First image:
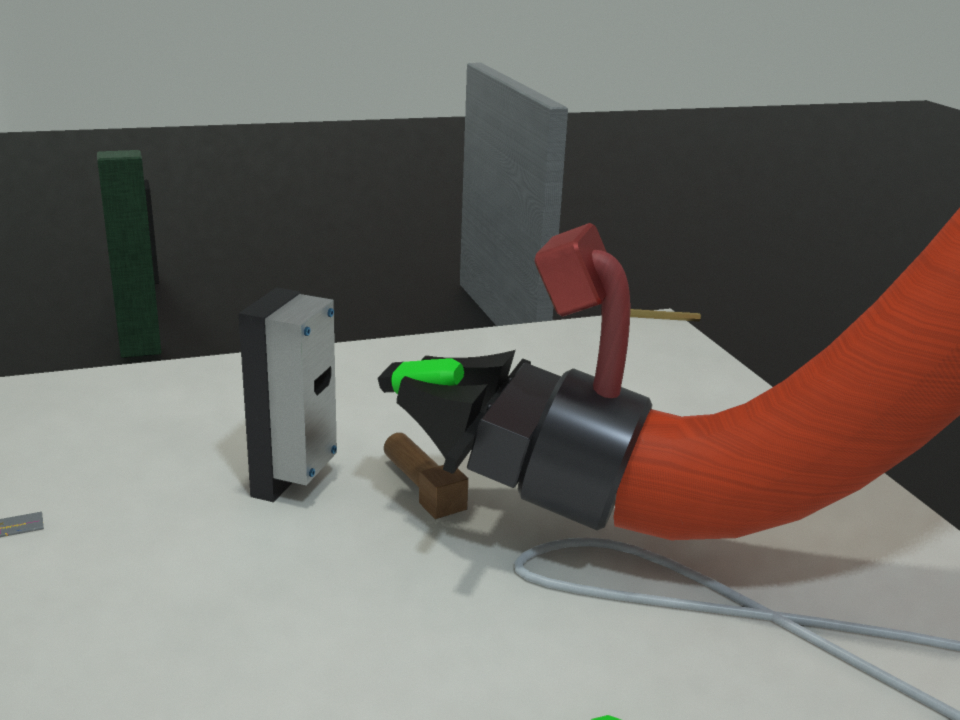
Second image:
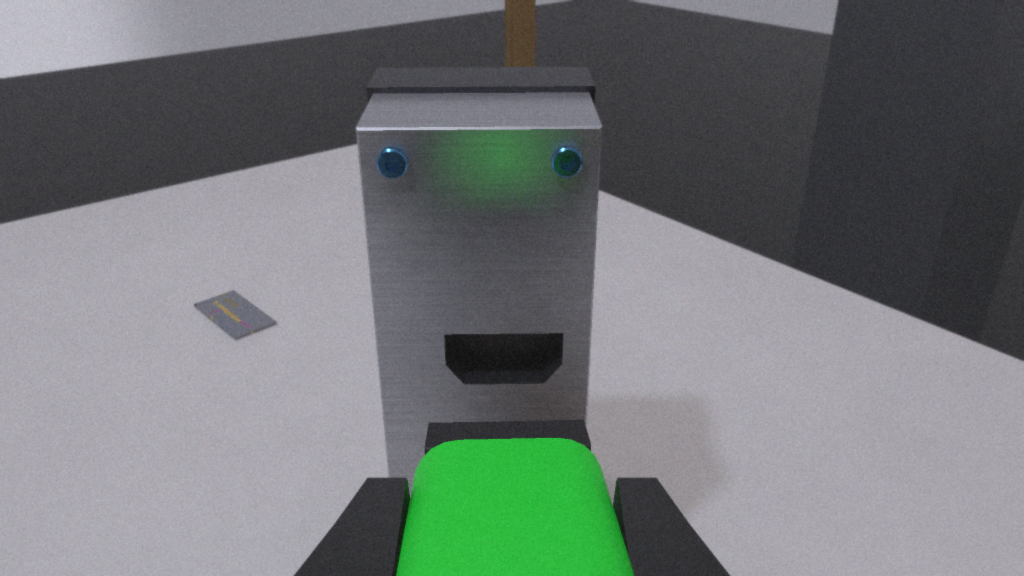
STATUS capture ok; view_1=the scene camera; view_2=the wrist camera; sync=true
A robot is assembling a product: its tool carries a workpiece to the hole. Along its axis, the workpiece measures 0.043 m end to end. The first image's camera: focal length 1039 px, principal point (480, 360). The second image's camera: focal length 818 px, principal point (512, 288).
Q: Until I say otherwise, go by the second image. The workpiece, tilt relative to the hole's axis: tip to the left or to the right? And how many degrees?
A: Left, 1 deg
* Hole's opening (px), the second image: (504, 359)

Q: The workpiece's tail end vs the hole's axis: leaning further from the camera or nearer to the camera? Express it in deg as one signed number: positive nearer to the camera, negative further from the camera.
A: 14

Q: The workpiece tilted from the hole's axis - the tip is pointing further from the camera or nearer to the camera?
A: Further
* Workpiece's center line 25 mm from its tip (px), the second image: (512, 558)
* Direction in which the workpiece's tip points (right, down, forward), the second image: [-0.03, -0.24, 0.97]
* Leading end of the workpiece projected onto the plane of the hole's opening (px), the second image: (504, 314)
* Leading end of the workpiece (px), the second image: (506, 455)
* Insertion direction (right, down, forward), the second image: [-0.02, -0.47, 0.88]
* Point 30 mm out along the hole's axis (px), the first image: (372, 391)
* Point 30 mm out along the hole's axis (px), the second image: (505, 468)

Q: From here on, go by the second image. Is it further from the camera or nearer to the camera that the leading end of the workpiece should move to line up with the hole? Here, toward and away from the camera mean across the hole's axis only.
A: Further

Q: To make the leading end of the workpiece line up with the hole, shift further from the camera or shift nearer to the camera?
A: Further

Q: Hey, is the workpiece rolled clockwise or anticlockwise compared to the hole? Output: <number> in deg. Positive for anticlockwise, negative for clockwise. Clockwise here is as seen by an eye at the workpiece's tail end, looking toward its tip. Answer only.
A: 0

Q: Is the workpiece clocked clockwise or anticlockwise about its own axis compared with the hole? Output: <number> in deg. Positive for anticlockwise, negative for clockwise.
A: 0
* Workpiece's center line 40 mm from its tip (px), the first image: (454, 374)
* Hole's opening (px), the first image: (322, 381)
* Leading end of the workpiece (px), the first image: (386, 378)
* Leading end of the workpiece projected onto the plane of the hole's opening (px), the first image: (322, 366)

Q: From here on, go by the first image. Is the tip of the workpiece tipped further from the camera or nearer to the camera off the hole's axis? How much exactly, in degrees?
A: Further, 6 deg

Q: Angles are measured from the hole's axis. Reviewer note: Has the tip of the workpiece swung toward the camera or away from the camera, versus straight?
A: The tip has swung 6° away from the camera.
